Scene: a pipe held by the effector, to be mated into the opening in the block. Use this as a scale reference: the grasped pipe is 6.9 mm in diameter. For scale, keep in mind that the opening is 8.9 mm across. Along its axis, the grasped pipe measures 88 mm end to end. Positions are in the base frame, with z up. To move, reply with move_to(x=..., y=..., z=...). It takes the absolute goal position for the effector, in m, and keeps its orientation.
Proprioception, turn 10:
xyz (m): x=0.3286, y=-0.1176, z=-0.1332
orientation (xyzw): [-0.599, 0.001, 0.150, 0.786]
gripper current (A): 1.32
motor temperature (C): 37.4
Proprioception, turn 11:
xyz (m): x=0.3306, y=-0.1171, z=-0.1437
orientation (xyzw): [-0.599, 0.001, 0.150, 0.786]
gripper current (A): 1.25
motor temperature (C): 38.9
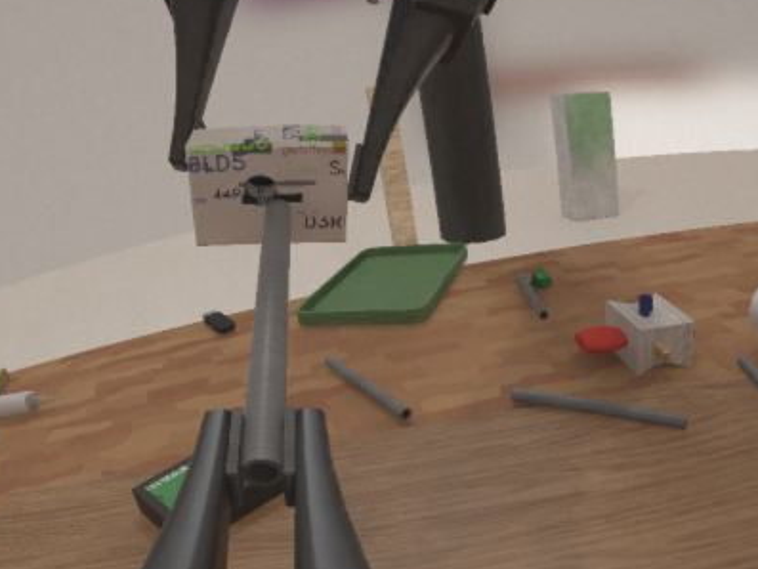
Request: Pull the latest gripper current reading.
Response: 1.25 A
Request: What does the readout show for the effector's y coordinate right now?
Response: -0.1171 m
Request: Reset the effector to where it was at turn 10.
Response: move_to(x=0.3286, y=-0.1176, z=-0.1332)
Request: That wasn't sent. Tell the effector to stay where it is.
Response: move_to(x=0.3306, y=-0.1171, z=-0.1437)
